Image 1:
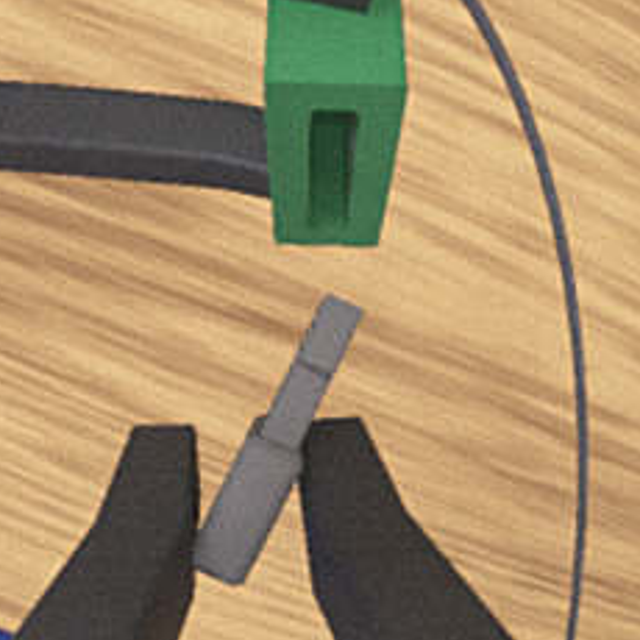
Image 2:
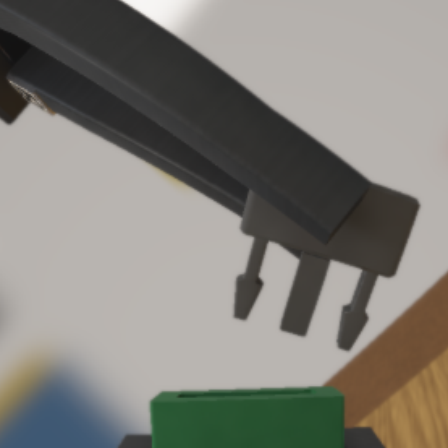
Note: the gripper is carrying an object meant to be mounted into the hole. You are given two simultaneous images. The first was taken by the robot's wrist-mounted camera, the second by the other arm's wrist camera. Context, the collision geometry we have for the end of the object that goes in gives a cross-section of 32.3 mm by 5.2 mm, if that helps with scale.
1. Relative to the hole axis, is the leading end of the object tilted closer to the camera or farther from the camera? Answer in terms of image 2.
farther
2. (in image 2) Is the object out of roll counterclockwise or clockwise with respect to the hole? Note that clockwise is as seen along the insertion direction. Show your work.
Across its leading end, its midline runs from (234, 313) to (349, 347)
Matched to the hole, that would run from (233, 315) to (348, 345)
So it's rolled about 5° clockwise
=> clockwise
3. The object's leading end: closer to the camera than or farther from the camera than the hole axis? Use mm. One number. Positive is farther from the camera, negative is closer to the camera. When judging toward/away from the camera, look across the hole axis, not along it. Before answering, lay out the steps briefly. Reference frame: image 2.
Image 2: leading end at (292, 330), hole at (246, 393)
Image 1: leading end at (339, 307), hole at (330, 178)
Let g be the gap along the axis, d the offset away from image 2's camera, and s the offset to the right in image 2
s ≈ 11.3 mm
In image 2 it looks 14.8 mm out along the axis: 0.99 g + 0.15 d - 0.01 s = 14.8
In image 1 it looks 1.5 mm across the axis (right is positive): 1.0 d - 0.08 s = 1.5
Solving: g = 14.7 mm, d = 2.4 mm
=> 2.4
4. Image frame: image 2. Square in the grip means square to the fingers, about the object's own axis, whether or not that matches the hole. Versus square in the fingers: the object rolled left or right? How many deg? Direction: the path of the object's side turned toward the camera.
right, 3 deg
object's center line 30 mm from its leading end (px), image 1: (248, 493)
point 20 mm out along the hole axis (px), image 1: (328, 313)
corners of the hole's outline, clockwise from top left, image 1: (309, 109), (359, 110), (346, 232), (307, 231)
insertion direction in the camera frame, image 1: [0.07, -0.93, 0.35]
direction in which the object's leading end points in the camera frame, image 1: [0.43, -0.90, 0.02]
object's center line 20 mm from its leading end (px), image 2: (317, 252)
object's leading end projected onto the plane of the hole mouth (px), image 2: (293, 391)
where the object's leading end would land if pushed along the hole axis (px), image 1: (340, 216)
